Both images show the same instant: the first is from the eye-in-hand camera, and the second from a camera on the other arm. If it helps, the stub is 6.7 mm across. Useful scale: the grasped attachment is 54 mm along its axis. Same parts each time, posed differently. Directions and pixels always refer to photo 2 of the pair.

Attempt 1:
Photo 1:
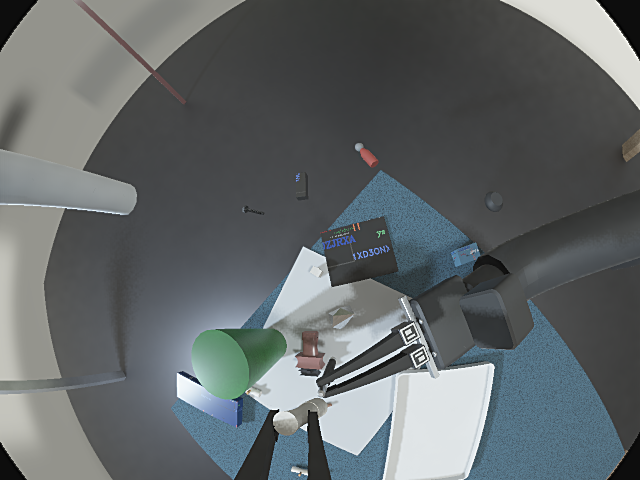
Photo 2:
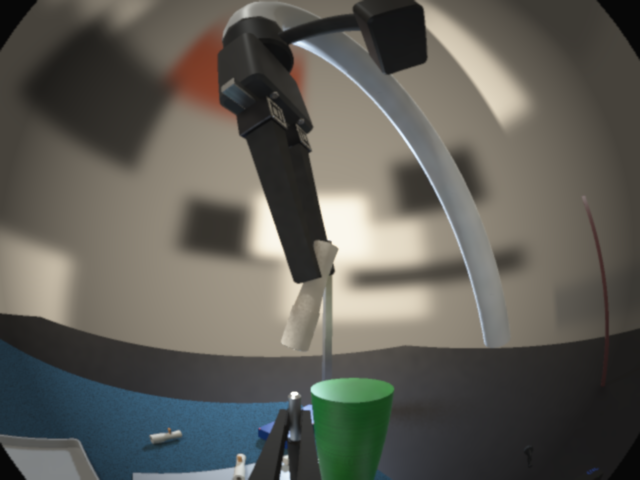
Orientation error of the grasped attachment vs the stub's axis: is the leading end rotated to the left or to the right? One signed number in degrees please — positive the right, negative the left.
-17

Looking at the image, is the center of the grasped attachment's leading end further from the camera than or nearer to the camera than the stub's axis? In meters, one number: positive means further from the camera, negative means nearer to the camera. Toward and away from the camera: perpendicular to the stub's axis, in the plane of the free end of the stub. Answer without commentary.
-0.0020
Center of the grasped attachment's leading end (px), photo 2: (294, 346)
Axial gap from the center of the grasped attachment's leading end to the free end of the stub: 0.0272 m

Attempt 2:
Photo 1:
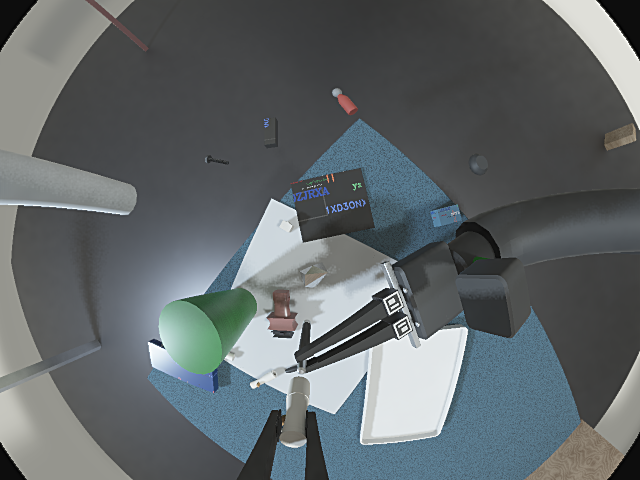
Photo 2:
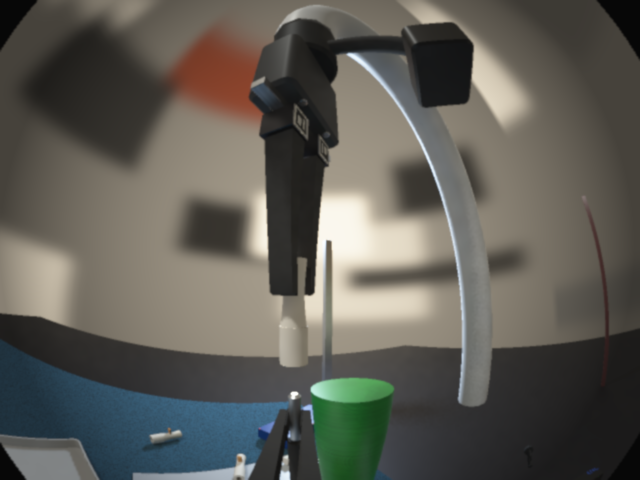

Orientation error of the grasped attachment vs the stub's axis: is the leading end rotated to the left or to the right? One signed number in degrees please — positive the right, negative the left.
0

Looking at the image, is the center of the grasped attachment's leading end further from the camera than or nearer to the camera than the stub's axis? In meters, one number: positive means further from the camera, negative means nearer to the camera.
0.0000
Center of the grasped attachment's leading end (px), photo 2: (293, 363)
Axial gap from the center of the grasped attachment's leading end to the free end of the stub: 0.0176 m

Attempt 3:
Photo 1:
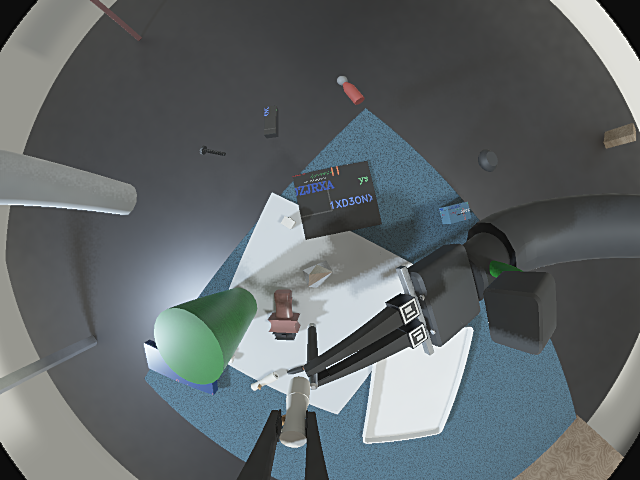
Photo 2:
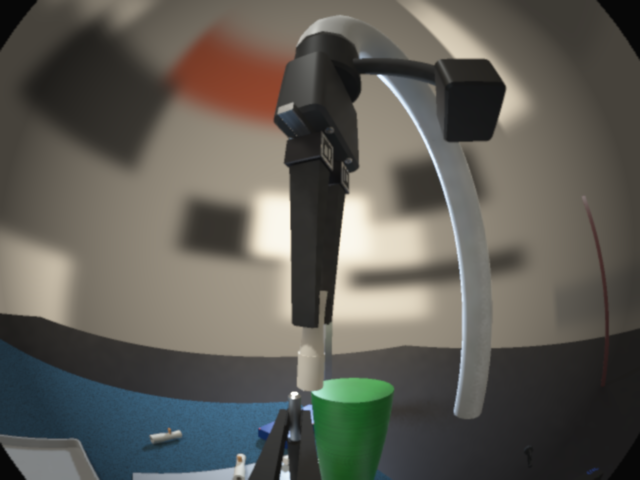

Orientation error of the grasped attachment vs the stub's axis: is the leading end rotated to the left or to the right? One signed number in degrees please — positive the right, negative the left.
-3

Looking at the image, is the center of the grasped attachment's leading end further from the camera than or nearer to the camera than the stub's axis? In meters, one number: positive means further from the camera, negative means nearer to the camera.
0.0060
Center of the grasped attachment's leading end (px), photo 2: (310, 386)
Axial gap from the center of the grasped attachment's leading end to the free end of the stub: 0.0018 m
